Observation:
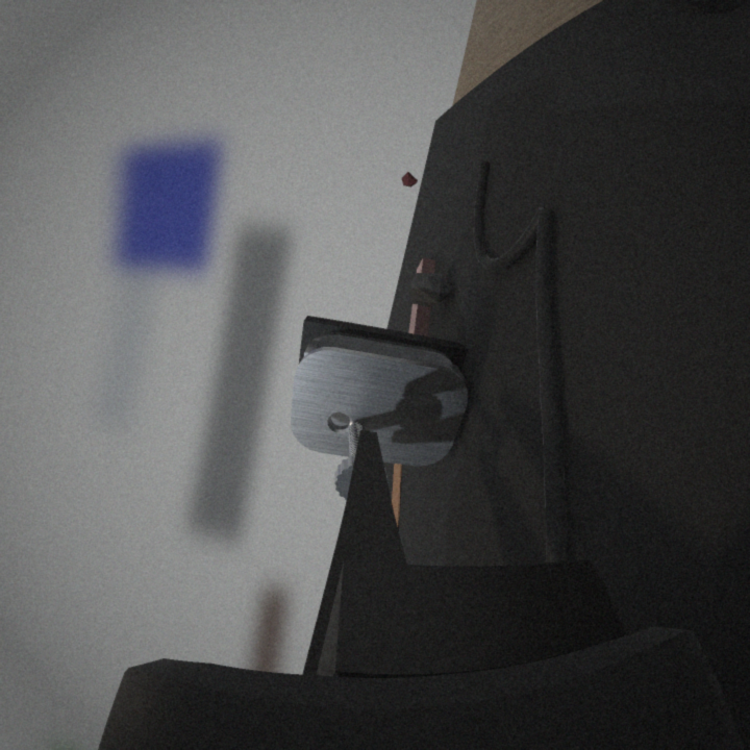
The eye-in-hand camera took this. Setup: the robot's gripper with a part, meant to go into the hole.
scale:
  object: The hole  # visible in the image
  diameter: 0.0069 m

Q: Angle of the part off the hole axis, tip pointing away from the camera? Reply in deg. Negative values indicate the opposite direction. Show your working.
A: Tip at [356, 429]
10 mm back along its center line: [357, 445]
If it were straight, that would be at [355, 446]
The difference has a component of 1.0 px toward the camera
At about 2.54 px/mm, that's 1.0 / 2.54 = 0.4 mm
Its tail end leans asin(0.4 / 10) = 2° that way, so its tip points away from the camera
Final answer: 2
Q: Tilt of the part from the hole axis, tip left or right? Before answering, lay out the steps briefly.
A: Tip at [356, 429]
10 mm back along its center line: [357, 445]
If it were straight, that would be at [355, 446]
The difference has a component of 2.3 px right
At about 3.16 px/mm, that's 2.3 / 3.16 = 0.7 mm
Its tail end leans asin(0.7 / 10) = 4° that way, so its tip points left
Final answer: left
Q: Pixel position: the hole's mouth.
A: [340, 423]
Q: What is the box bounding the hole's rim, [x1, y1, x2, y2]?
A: [330, 414, 350, 431]
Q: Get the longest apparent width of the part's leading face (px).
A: 17 px
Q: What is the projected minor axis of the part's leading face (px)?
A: 14 px
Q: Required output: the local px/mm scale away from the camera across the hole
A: 2.4
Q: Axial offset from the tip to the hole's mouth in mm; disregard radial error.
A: 1.7 mm
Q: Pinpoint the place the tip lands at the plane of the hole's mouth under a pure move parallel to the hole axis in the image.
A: [356, 426]
